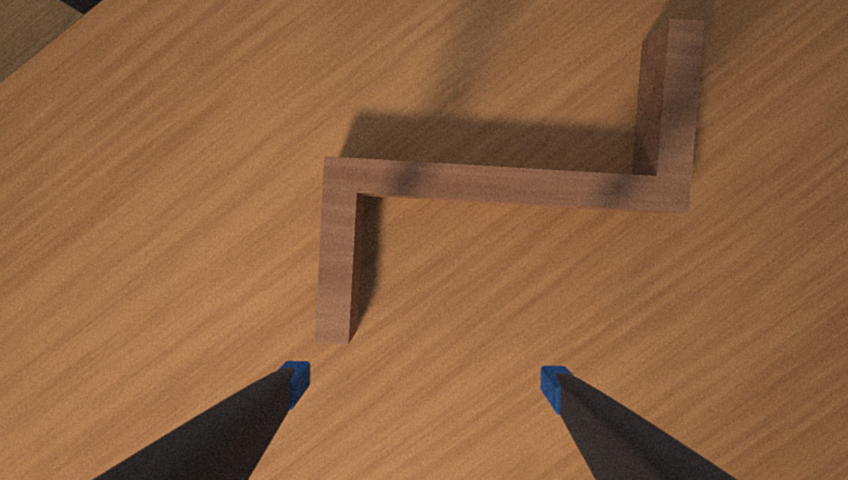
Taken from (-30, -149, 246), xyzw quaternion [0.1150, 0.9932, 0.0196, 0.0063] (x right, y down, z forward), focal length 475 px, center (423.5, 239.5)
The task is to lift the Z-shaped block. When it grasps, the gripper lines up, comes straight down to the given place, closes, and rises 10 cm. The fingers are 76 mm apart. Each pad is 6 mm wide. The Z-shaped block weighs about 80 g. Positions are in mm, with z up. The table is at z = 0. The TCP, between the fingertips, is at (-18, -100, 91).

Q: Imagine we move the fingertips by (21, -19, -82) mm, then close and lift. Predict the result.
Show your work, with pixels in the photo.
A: Open fingertips: (301, 294) and (452, 296)
Their height above the table: 8 mm
Way in: clear.
The fingers overlap it by 19 mm from their tips.
Width at the pads: 15 mm
Once gripped, the pads press on it head-on.
Weight: about 80 g
Center of mass: (501, 186), 97 mm horizontally from the middle of where it's gripped
The pads can hold that.
Answer: It's held firmly, and lifts cleanly.

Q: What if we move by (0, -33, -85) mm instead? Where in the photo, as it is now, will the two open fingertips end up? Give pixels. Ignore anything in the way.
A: (336, 256) and (485, 259)

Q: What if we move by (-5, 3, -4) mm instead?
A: (331, 375) and (555, 380)
